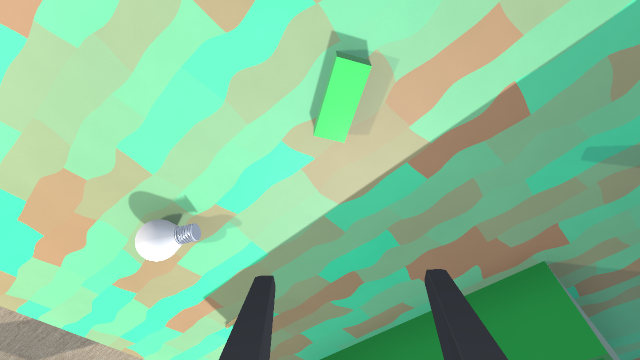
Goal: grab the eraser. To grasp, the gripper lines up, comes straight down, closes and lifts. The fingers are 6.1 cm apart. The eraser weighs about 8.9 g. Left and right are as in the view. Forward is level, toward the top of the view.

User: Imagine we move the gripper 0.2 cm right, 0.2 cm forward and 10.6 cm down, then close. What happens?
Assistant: It slips out as the fingers close.
